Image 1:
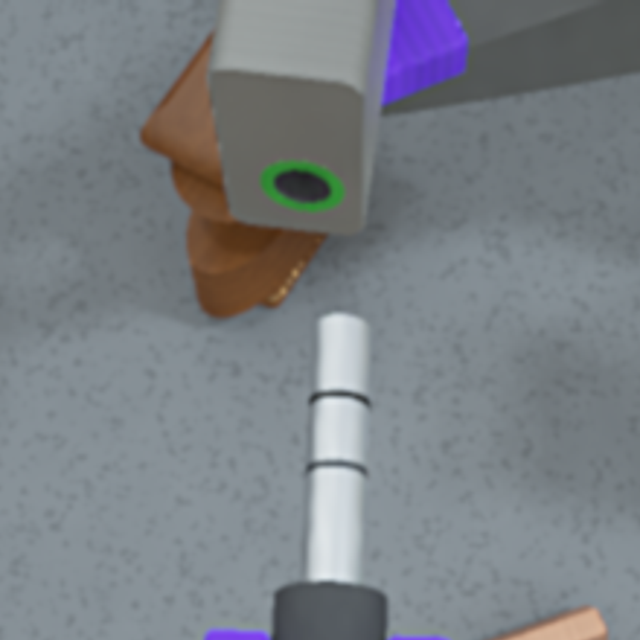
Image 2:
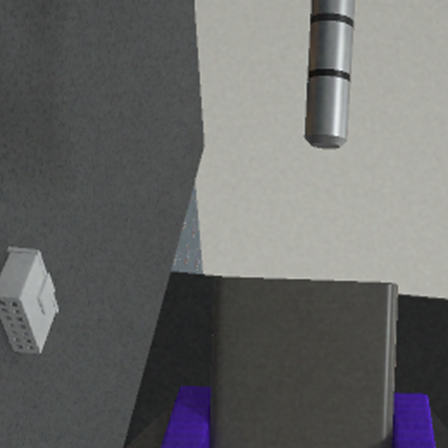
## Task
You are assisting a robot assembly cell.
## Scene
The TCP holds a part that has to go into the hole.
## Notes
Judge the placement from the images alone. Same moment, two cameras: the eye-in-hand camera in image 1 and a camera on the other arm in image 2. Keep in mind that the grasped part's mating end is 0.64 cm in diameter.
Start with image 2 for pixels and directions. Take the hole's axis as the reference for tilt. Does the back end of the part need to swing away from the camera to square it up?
Yes
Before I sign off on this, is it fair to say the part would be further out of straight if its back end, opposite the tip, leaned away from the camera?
No
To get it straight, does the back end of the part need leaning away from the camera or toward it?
Away from the camera
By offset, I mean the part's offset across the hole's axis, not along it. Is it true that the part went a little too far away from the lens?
No
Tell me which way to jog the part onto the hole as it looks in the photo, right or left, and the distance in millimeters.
Left, 6.8 millimeters
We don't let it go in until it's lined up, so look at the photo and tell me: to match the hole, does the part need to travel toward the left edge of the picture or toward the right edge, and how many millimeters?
Toward the left edge, 6.8 mm
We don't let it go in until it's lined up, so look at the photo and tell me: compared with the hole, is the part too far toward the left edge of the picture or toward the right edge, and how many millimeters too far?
Toward the right edge, 6.8 mm
